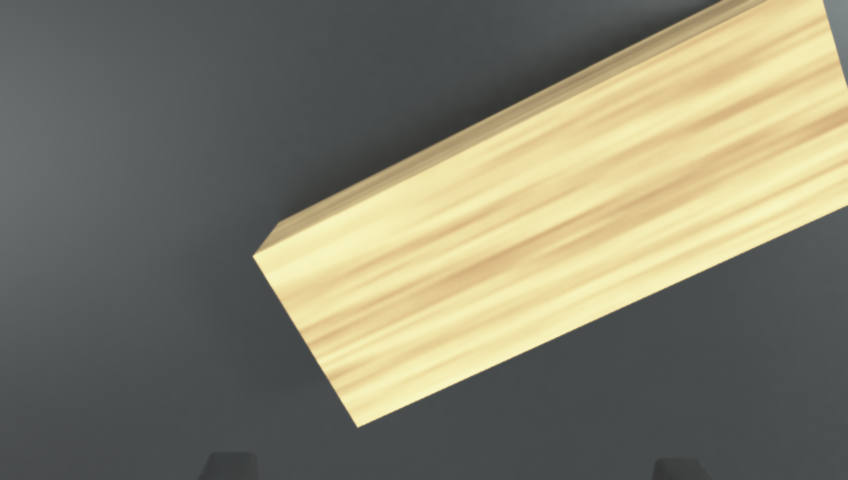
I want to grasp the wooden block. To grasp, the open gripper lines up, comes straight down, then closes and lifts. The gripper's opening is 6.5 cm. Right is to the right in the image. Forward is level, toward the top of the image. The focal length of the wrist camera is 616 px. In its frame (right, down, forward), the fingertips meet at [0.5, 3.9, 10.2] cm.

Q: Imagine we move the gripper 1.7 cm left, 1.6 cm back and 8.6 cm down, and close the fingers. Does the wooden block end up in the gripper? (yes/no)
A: no

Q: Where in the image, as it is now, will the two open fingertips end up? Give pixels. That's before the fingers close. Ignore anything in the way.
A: [271, 336] and [484, 341]

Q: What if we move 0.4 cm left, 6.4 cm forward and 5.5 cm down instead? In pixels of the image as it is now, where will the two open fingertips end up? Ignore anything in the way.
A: [277, 66] and [571, 76]
